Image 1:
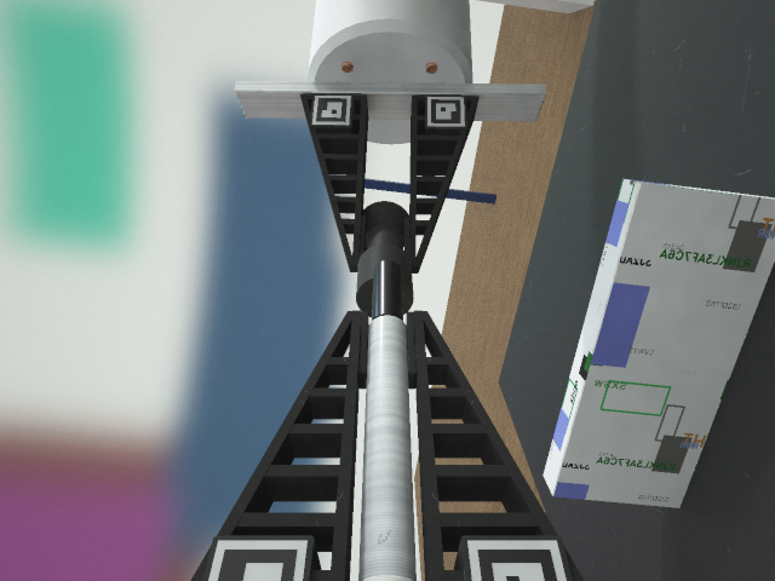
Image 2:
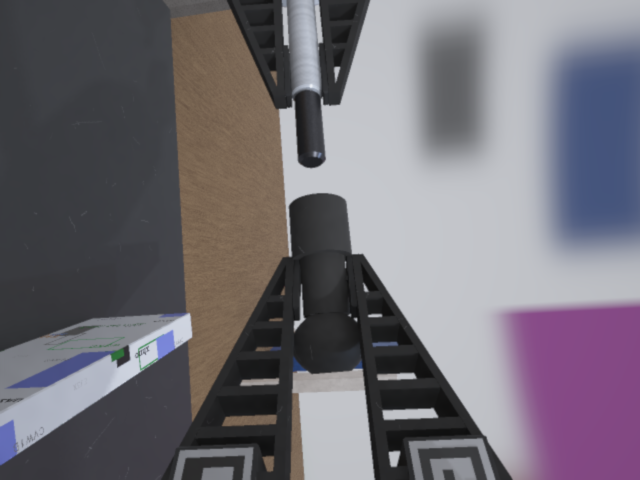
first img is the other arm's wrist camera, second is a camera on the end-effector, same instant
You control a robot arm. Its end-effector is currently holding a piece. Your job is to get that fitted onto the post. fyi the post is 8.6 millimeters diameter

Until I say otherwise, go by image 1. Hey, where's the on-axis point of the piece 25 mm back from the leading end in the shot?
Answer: [384, 257]

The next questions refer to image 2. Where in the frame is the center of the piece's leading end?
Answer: [317, 205]

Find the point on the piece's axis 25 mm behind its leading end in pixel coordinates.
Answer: [323, 277]

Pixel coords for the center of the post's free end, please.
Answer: [312, 162]

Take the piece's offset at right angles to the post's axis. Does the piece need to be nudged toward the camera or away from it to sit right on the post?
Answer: Toward it

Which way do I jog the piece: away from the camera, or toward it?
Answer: toward

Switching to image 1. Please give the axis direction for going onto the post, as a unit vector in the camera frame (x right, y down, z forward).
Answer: [0.00, 0.66, -0.75]

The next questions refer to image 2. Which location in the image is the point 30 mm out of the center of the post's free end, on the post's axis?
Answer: [318, 256]

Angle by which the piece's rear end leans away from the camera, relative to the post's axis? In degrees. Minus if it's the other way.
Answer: 2

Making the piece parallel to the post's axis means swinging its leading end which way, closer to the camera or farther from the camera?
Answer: farther

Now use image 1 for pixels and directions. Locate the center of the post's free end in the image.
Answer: [387, 269]

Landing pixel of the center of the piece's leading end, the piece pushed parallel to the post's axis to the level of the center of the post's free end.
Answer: [384, 311]

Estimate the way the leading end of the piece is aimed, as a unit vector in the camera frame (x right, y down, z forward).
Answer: [0.01, 0.63, -0.78]

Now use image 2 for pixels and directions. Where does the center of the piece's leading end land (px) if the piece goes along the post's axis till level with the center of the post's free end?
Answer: [316, 190]

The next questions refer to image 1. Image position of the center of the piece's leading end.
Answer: [384, 299]

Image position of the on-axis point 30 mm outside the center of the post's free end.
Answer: [387, 215]
